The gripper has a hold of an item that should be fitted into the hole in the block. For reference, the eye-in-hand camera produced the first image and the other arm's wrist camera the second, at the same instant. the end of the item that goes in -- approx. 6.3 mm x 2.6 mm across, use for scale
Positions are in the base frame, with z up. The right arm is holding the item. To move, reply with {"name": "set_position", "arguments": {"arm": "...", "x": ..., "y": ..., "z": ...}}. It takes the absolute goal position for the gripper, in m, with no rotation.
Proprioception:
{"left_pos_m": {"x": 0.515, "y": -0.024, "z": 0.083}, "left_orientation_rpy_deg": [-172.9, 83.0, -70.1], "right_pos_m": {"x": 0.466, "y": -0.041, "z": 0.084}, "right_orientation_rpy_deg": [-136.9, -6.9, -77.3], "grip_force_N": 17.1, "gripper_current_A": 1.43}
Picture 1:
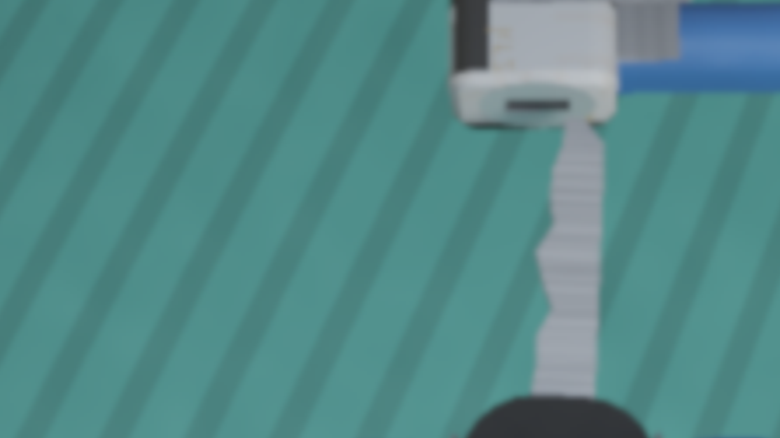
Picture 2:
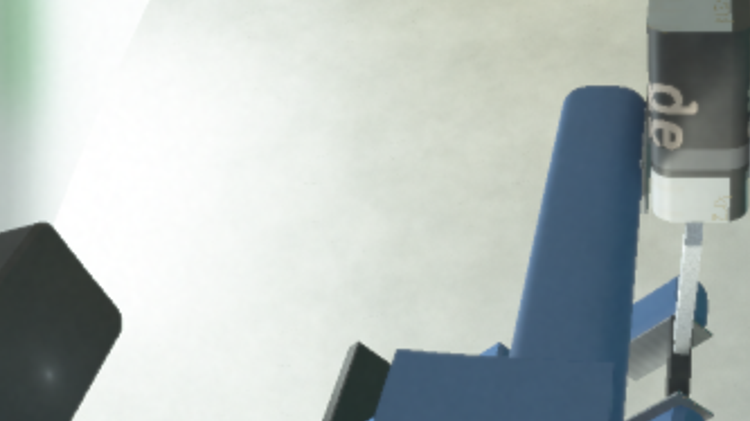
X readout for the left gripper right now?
0.515 m
